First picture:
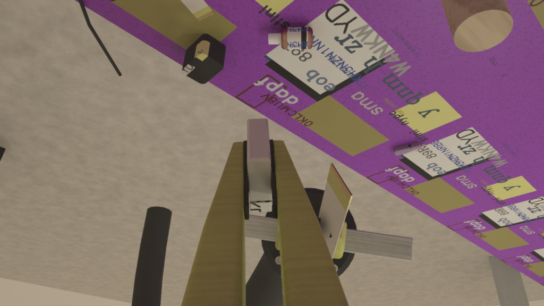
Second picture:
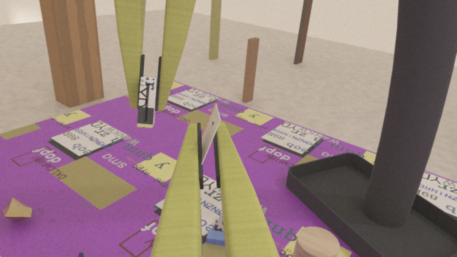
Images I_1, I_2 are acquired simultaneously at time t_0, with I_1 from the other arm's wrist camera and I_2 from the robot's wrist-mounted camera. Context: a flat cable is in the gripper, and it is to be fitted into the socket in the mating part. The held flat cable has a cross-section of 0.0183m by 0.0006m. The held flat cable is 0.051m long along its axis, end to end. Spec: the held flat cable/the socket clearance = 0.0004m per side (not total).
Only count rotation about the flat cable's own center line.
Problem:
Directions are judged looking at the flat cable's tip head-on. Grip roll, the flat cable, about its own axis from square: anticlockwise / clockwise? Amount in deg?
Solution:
anticlockwise, 26°
